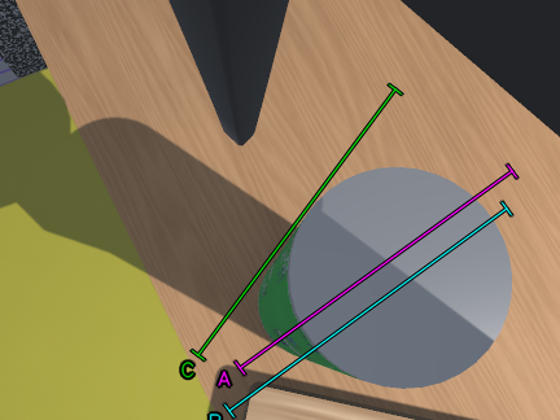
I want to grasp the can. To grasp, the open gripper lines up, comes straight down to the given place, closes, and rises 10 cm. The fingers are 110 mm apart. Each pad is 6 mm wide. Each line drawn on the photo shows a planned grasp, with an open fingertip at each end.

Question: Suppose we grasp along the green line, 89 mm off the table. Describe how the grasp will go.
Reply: A finger catches its edge, and pushes it aside.
